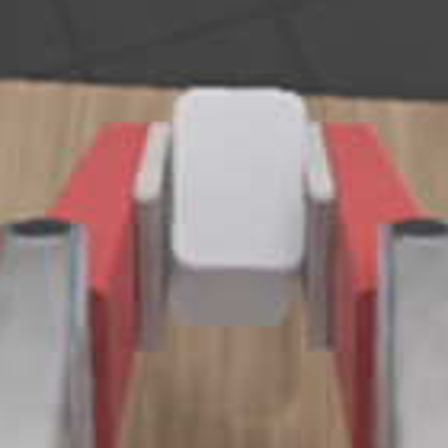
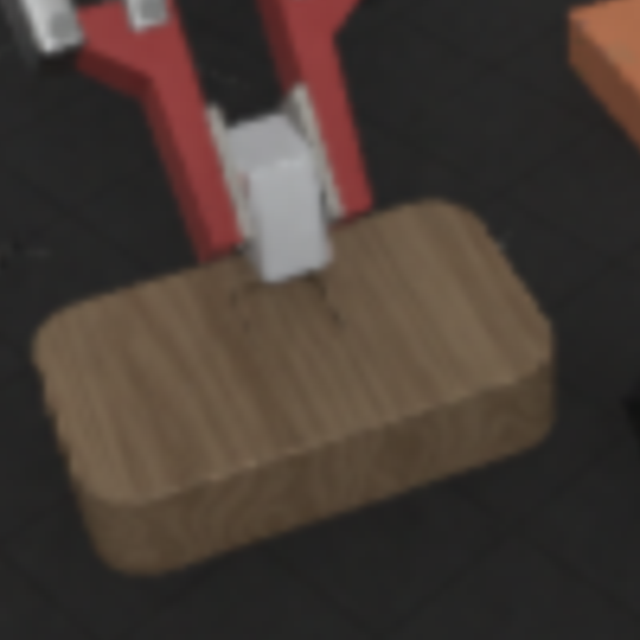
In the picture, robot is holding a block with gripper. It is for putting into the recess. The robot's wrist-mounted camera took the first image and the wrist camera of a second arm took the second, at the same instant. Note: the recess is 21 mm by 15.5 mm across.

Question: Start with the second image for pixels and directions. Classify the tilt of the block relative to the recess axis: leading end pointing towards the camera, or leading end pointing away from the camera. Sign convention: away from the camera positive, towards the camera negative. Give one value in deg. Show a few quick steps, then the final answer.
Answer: If it were straight, the block would be seen about 49° from end-on
It's seen about 59° from end-on
Its back end leans 59 - 49 = 10° away from the camera, so its leading end points towards the camera
Answer: -10
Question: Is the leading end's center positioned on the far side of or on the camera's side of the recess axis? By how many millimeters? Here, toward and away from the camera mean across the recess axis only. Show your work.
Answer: The second image: leading end at (284, 250), recess at (287, 306)
The first image: leading end at (230, 245), recess at (223, 328)
Let g be the gap along the axis, d the offset away from the second image's camera, and s the offset to the right in the second image
s ≈ 0.7 mm
In the second image it looks 9.7 mm out along the axis: 0.74 g + 0.67 d = 9.7
In the first image it looks 8.9 mm out along the axis: 0.4 g - 0.9 d + 0.15 s = 8.9
Solving: g = 15.7 mm, d = -2.8 mm
Answer: Camera's side, 2.8 mm
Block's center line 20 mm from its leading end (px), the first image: (239, 182)
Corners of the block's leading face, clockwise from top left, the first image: (175, 166), (287, 169), (287, 328), (169, 325)
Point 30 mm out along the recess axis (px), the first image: (237, 204)
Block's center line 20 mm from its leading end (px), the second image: (266, 150)
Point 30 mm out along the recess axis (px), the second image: (269, 177)
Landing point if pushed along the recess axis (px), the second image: (292, 316)
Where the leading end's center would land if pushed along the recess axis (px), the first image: (223, 305)
